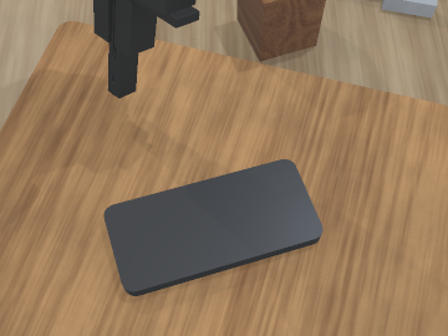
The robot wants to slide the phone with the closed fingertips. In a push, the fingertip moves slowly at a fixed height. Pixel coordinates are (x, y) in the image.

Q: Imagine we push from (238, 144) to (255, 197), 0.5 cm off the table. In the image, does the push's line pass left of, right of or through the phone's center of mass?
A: Right of it

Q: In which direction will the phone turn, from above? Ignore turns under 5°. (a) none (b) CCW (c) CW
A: c
